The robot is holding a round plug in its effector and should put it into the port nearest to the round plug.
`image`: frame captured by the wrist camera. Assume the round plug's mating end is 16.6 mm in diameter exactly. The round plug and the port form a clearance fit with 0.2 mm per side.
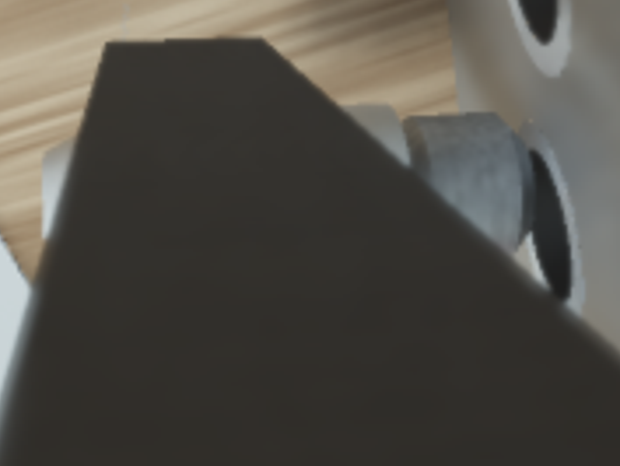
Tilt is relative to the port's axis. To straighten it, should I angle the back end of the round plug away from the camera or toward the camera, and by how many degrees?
Away from the camera, 9 degrees
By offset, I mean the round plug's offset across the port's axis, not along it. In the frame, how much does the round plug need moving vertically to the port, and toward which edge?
4.8 mm, toward the bottom edge
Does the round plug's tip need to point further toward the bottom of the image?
No
